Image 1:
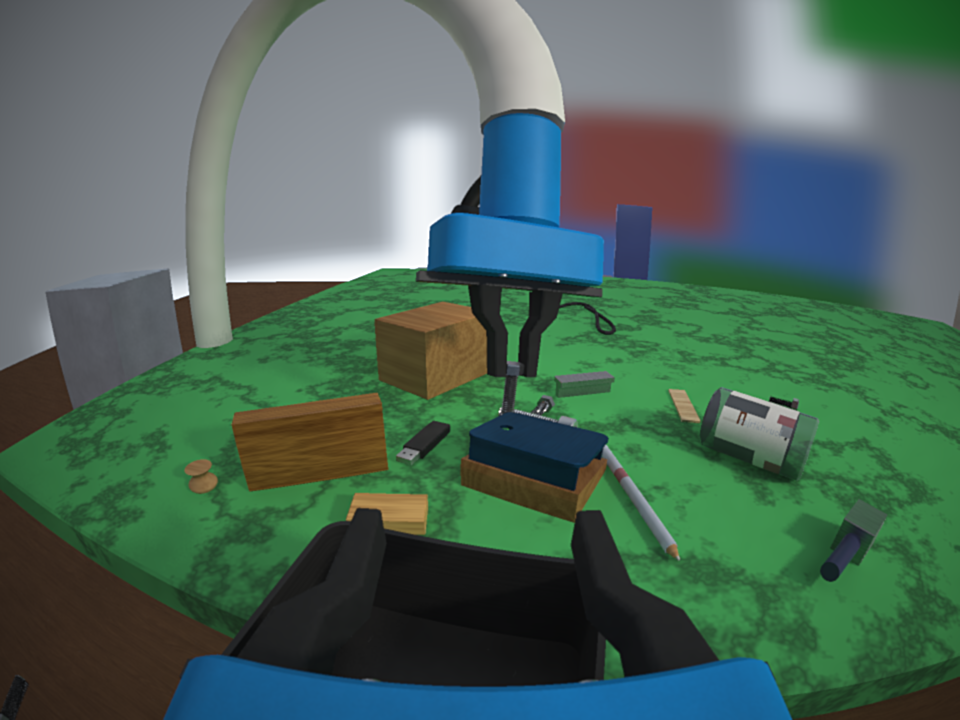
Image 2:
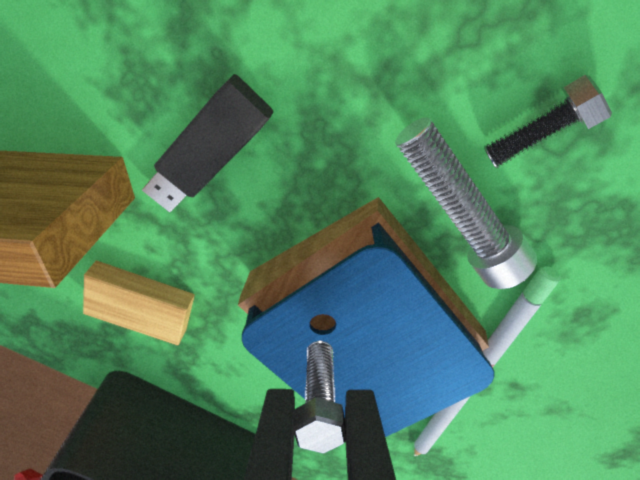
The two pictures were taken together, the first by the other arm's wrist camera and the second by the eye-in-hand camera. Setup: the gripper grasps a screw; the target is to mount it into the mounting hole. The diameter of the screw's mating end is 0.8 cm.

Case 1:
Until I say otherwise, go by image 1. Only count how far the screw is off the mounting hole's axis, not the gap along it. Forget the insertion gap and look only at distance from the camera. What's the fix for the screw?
Move it away from the camera.
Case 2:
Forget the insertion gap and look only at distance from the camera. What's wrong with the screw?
Too close to the camera.
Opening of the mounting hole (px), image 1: (506, 427)
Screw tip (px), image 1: (507, 410)
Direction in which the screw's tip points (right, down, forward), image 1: [-0.09, 0.97, 0.21]
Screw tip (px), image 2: (320, 349)
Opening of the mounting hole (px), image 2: (322, 324)
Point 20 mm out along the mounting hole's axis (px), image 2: (323, 371)
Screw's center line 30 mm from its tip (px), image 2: (319, 437)
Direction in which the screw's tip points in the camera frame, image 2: [0.00, -0.51, 0.86]
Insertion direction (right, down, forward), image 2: [0.00, -0.51, 0.86]
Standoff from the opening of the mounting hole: 11 mm
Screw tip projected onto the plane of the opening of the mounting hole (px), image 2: (320, 325)
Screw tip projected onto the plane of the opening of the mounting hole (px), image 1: (505, 427)
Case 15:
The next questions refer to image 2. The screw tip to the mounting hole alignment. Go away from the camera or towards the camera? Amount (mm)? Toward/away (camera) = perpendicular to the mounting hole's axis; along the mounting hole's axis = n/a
0 mm
